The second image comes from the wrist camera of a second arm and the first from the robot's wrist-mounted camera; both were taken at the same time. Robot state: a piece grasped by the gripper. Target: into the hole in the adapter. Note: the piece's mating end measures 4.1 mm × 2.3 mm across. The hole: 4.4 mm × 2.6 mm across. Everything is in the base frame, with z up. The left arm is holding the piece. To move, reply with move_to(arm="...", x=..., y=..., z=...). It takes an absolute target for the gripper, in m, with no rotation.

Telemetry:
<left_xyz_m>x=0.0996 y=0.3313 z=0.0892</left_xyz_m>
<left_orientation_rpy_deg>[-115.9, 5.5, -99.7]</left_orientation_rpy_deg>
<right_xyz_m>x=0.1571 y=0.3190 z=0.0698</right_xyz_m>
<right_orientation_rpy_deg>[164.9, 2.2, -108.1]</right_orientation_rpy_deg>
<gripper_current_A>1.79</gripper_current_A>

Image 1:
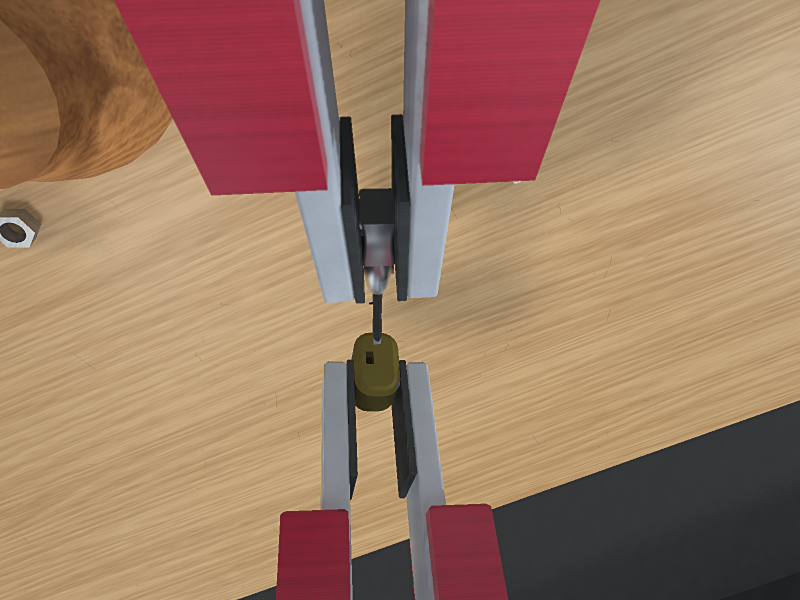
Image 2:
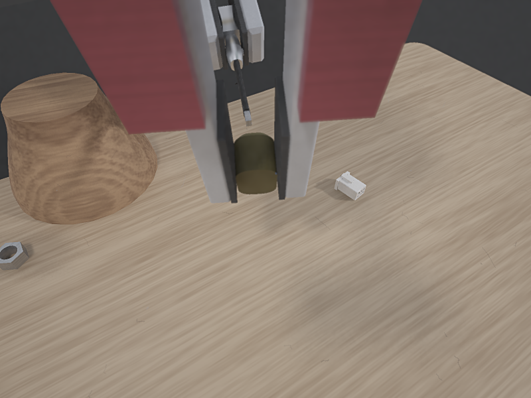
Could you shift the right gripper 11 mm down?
move_to(arm="right", x=0.1571, y=0.3190, z=0.0588)
